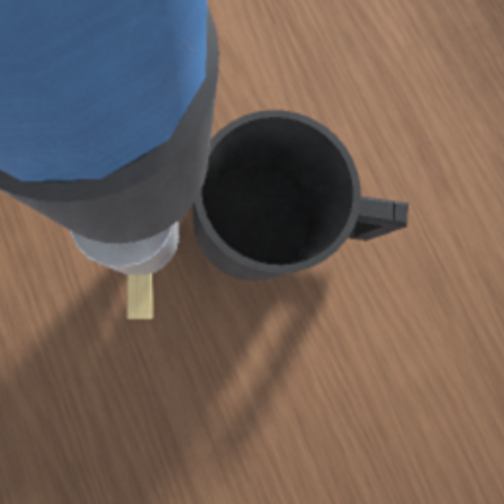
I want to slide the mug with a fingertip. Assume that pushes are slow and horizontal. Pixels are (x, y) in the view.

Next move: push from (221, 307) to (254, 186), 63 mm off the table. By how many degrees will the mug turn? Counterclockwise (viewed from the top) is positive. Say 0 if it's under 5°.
-35
